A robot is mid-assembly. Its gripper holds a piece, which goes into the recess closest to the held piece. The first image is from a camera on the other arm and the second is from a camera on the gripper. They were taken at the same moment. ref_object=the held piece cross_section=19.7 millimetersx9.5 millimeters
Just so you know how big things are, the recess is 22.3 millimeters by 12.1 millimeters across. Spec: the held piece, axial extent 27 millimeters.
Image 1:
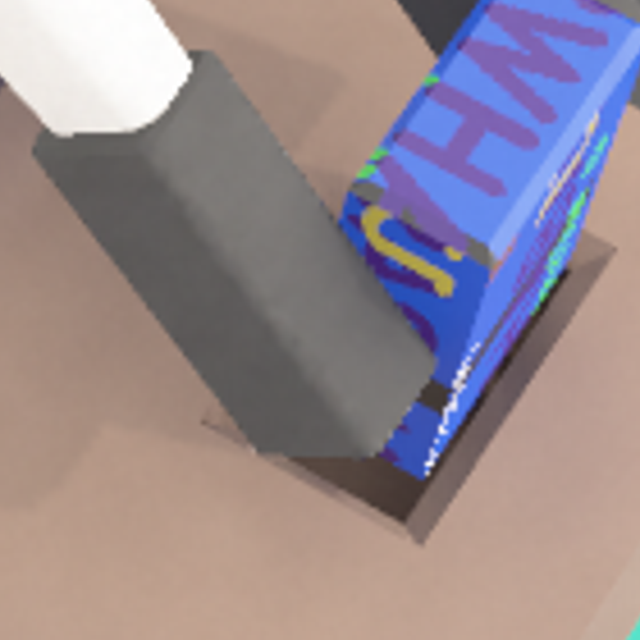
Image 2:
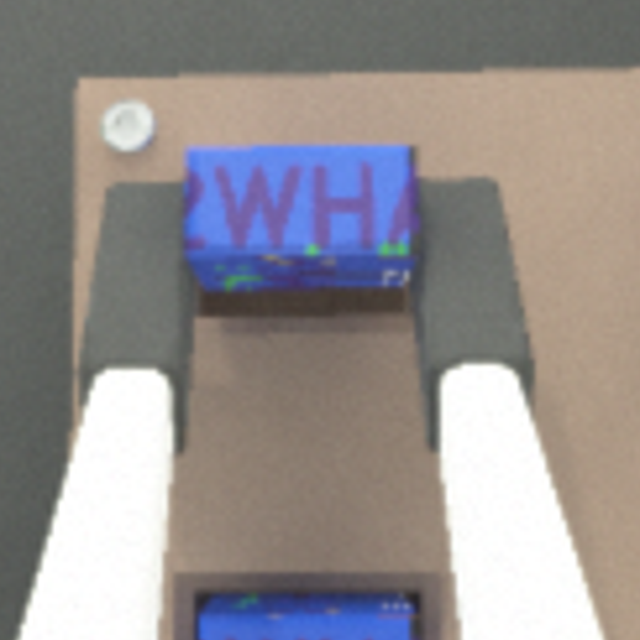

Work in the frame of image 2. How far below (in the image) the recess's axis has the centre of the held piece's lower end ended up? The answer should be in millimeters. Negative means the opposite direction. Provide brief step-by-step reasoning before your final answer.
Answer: Leading end at (302, 242), recess at (301, 255)
Gap along the axis ≈ 1.3 mm
Pushed straight in, it lands at (302, 243)
Its miss has a component of 11.9 px up in the image
Scale that way ≈ 9.72 px/mm
Offset = 11.9 / 9.72 = 1.2 mm
So: -1.2
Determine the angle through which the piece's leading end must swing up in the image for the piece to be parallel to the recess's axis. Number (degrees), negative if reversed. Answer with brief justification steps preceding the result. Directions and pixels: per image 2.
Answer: Leading end at (302, 242)
20 mm back along its center line: (302, 211)
If it were straight, that would be at (301, 211)
The difference has a component of 0.0 px up in the image
At about 11.03 px/mm, that's 0.0 / 11.03 = 0.0 mm
Its upper end leans asin(0.0 / 20) = 0° that way
So: 0
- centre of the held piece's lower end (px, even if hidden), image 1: (430, 334)
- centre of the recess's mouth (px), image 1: (410, 334)
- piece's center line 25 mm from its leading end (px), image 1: (497, 123)
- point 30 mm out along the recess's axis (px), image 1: (491, 77)
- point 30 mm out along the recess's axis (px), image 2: (299, 210)
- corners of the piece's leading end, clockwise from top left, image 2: (213, 205), (390, 203), (392, 278), (214, 281)
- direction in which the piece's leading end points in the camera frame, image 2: [0.04, 0.23, 0.97]
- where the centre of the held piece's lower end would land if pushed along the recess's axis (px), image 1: (426, 344)
